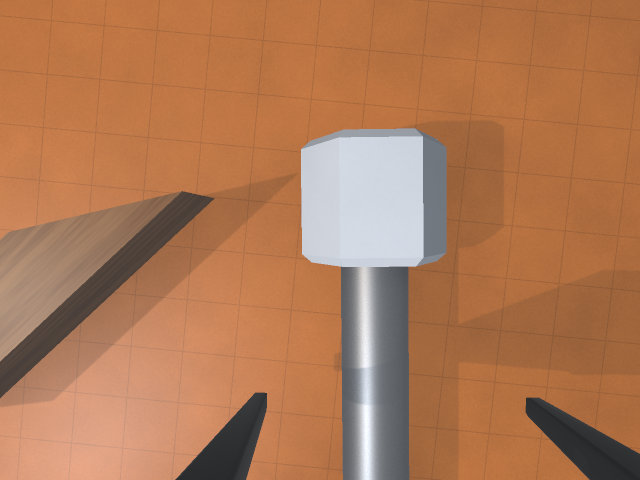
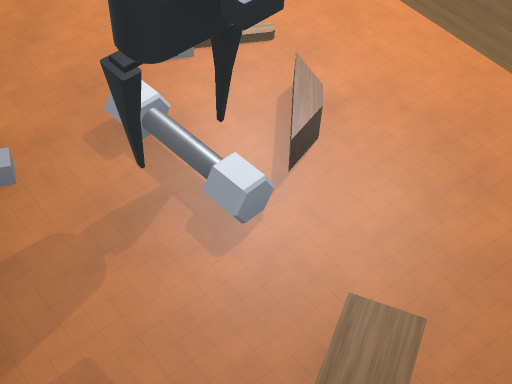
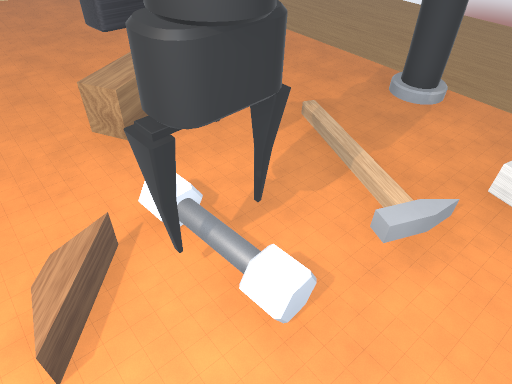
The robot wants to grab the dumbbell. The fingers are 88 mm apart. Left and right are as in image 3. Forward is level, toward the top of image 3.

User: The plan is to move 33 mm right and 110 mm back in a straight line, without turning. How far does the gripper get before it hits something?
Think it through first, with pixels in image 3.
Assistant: Path of the gripper's tip: (221, 223) to (258, 342)
Height above the table: 32 mm to 32 mm
After 61 mm, a finger hits the dumbbell at (278, 249).
Answer: About 61 mm
